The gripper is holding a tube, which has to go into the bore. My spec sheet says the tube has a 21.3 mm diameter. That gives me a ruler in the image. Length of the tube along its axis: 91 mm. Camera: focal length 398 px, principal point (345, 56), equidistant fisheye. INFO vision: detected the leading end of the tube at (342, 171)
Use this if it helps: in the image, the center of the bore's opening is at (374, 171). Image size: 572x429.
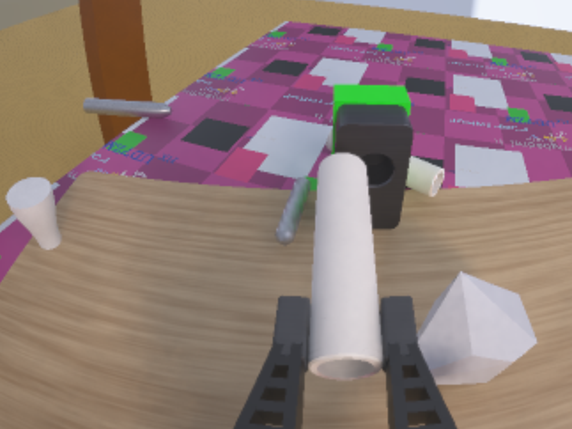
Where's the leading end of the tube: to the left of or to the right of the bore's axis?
Left
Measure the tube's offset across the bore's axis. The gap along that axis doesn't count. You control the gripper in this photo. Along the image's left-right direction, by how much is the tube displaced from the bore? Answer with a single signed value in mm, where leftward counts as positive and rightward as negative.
+15 mm
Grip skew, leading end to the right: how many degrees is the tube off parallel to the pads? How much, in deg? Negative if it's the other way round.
-1
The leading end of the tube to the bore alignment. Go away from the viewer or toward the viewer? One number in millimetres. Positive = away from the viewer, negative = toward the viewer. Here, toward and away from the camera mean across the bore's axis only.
26
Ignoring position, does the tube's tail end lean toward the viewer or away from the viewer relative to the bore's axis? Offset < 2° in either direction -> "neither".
Away
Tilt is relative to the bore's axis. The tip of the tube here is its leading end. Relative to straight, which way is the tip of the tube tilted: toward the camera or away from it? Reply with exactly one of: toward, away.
toward
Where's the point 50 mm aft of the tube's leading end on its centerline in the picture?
(343, 262)
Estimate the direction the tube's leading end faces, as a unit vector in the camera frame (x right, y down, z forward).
[-0.02, -0.40, 0.91]
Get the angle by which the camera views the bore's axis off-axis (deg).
37°
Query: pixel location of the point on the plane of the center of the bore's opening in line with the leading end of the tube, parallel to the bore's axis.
(341, 134)
